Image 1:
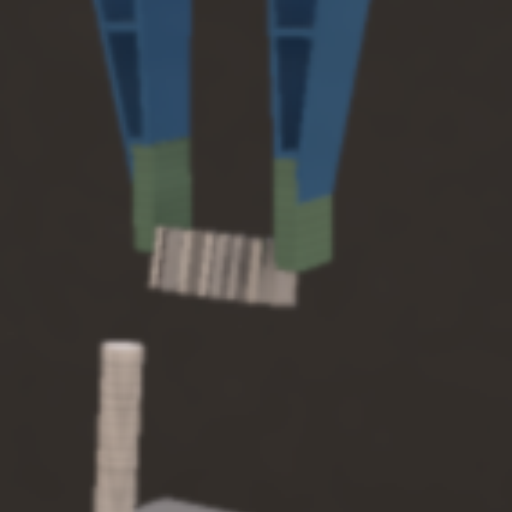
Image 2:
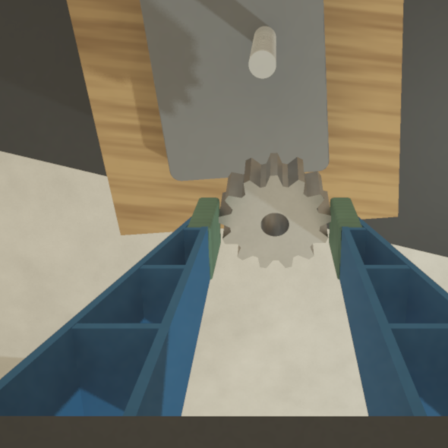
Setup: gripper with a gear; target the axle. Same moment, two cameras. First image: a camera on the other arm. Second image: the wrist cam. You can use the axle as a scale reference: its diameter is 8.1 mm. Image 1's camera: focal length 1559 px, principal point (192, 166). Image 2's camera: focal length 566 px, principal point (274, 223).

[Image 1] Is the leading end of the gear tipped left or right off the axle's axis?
Left

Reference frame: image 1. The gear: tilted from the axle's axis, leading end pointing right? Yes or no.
No

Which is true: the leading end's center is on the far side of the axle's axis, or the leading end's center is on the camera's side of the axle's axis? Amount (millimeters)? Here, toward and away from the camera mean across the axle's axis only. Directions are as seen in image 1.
35.3 mm to the far side

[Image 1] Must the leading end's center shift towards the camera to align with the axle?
Yes

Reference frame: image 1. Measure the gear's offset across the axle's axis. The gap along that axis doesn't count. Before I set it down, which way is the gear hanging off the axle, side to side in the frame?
Right

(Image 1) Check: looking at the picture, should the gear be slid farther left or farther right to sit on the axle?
Farther left

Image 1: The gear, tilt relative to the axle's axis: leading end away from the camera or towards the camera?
Towards

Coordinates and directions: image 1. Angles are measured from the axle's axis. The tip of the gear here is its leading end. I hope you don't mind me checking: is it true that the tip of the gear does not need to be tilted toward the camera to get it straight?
Yes
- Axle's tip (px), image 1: (122, 346)
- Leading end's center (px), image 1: (222, 295)
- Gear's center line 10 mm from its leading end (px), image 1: (227, 252)
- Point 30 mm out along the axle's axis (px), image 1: (130, 203)
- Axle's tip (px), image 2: (262, 64)
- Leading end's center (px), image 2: (275, 200)
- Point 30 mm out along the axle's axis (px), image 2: (259, 89)
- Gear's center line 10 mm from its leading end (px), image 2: (275, 217)
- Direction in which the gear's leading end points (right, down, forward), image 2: [0.00, -0.56, 0.83]
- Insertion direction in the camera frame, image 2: [0.00, -0.46, 0.89]
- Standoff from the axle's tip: 6.6 mm
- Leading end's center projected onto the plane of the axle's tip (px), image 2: (275, 191)
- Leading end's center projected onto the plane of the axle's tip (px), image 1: (220, 323)
